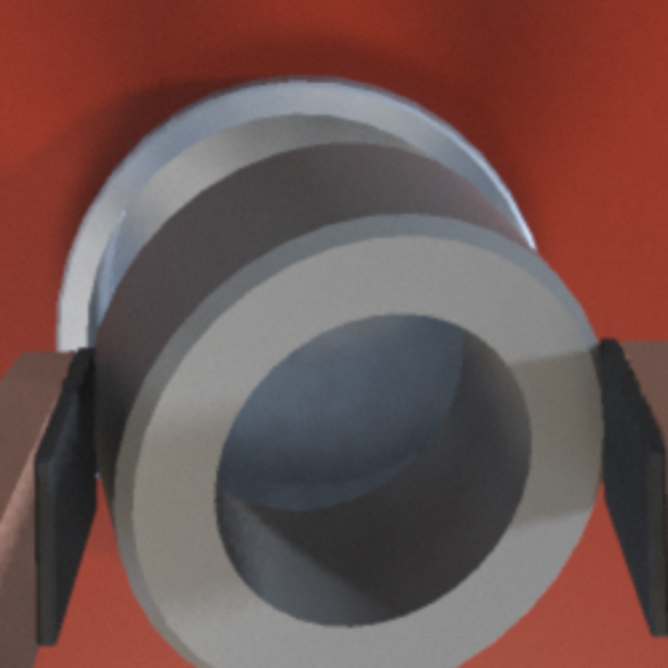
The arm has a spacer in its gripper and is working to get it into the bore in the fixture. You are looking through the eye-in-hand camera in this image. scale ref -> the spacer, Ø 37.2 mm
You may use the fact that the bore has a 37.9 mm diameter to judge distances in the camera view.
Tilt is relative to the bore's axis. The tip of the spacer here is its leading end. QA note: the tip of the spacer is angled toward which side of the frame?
Left

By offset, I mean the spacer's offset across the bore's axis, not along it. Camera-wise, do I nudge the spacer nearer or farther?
farther

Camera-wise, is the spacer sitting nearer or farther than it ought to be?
nearer

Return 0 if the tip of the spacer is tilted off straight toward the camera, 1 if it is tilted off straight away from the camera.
0

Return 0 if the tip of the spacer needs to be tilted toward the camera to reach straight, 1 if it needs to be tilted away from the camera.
1

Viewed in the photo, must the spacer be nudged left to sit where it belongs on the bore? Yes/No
Yes

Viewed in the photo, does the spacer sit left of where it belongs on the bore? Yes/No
No
